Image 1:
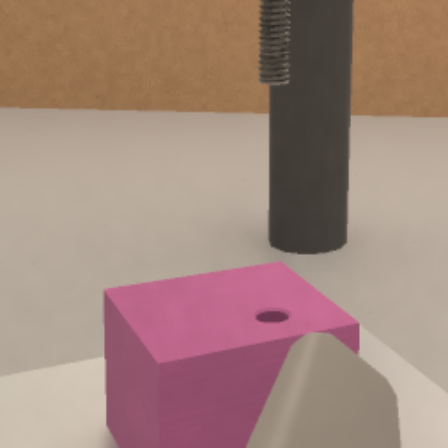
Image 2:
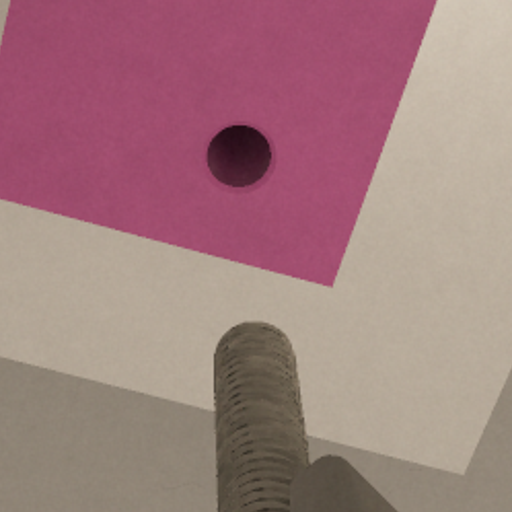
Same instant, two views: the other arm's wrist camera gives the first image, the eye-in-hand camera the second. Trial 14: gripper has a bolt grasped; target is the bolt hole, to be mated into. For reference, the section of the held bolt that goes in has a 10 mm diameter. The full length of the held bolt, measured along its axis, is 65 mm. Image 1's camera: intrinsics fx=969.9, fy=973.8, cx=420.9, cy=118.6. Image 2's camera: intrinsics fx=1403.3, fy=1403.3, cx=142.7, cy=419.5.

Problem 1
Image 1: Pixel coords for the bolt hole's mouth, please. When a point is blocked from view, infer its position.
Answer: [272, 315]
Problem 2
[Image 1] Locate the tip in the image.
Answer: [273, 82]
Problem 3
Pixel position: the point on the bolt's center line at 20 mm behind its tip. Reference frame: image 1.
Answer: [274, 18]
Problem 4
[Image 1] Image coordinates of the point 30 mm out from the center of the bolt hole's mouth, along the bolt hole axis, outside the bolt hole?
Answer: [273, 227]
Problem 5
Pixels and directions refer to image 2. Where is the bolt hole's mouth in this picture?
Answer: [239, 158]
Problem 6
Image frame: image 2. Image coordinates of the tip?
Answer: [253, 356]
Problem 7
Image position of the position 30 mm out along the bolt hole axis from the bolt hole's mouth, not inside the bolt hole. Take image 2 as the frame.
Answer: [244, 220]
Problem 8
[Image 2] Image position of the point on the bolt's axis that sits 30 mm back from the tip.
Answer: [264, 484]
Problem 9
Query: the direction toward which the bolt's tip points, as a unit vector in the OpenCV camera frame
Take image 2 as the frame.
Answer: [0.03, -0.48, 0.88]
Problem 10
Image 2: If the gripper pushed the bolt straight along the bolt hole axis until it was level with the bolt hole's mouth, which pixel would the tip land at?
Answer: [236, 157]
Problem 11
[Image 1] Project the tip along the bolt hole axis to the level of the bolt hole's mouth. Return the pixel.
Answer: [271, 315]
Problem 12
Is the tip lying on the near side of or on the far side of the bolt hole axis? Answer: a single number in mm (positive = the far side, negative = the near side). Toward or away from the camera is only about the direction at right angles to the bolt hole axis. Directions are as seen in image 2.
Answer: -0.2
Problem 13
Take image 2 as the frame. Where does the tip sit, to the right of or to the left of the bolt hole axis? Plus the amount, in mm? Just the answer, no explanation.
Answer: left, 0.3 mm
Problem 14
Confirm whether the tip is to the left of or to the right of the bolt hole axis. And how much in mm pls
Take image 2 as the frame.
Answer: left, 0.3 mm
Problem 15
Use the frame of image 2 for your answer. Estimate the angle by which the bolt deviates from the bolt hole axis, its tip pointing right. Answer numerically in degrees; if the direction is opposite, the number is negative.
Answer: 0
